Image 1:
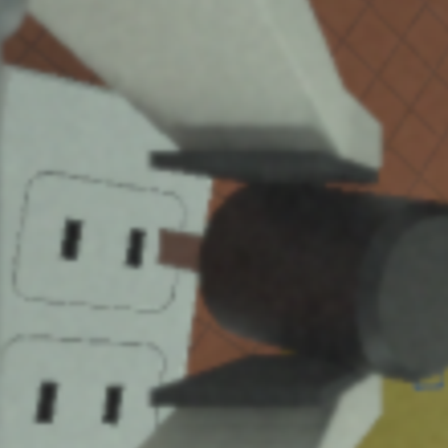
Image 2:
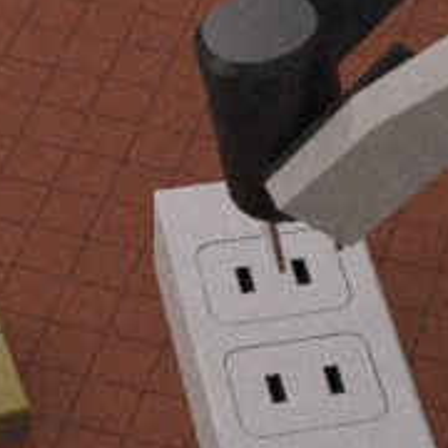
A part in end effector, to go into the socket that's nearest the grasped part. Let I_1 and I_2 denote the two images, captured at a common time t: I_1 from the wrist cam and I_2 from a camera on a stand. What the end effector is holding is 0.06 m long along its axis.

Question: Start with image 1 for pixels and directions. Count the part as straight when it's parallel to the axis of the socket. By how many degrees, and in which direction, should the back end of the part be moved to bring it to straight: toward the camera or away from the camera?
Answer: 9°, toward the camera
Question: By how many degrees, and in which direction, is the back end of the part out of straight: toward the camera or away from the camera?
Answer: 9°, away from the camera
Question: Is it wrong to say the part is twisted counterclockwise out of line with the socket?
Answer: No
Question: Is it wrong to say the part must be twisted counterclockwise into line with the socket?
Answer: Yes
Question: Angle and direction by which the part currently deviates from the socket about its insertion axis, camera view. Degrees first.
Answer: 8° counterclockwise
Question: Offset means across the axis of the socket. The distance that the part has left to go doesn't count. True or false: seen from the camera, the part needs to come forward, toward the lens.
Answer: True
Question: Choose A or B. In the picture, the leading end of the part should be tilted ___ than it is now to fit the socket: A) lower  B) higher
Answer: A
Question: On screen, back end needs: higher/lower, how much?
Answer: Higher, 6°
